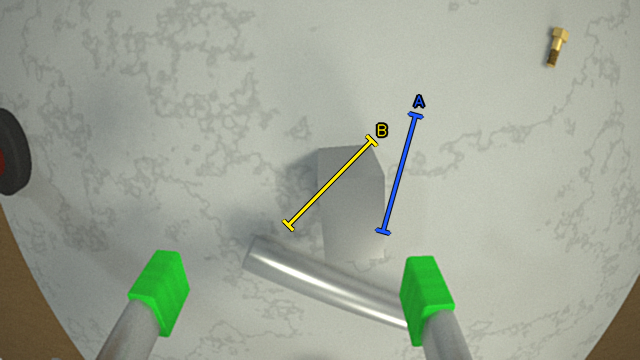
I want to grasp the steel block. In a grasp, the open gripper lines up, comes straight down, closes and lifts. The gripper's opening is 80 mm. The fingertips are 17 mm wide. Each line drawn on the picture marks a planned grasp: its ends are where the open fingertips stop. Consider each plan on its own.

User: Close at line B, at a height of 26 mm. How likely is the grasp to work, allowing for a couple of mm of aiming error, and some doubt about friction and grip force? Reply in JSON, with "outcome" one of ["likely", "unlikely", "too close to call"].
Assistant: {"outcome": "unlikely"}

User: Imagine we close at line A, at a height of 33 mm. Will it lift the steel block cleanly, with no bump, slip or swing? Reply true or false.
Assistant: false

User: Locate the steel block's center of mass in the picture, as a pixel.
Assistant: (349, 200)
